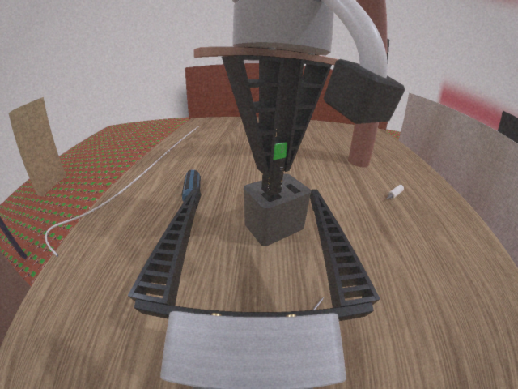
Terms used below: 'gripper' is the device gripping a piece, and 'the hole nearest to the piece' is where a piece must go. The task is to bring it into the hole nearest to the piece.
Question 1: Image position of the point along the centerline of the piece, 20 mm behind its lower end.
[273, 171]

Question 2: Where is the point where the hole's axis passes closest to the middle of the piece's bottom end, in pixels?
[271, 188]

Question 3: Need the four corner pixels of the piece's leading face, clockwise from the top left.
[261, 188], [273, 185], [281, 192], [269, 196]

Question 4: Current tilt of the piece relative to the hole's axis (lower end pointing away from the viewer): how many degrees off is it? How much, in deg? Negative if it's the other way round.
1

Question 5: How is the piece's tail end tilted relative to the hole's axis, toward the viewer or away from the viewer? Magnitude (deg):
1° toward

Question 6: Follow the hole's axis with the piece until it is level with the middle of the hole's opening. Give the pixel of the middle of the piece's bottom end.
[270, 197]

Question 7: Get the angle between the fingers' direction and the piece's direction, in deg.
1

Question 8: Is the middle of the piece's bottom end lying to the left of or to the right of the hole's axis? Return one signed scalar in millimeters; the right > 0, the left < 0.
-0.5

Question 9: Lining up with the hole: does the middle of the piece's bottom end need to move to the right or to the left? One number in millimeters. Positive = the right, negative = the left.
0.5

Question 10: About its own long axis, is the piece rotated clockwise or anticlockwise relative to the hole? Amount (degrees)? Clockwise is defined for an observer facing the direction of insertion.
Can't tell exactly from this view: somewhere between 8° clockwise and 19° anticlockwise. I'd look again from closer, or from another side.

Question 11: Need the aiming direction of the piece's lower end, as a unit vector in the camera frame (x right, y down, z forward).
[-0.05, 0.81, 0.58]

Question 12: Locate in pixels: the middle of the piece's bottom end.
[271, 190]

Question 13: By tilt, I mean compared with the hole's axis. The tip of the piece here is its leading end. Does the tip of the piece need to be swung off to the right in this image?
Yes.

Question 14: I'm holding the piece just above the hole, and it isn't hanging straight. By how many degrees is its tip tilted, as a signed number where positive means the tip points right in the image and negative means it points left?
-2°

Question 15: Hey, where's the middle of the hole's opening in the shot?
[271, 195]
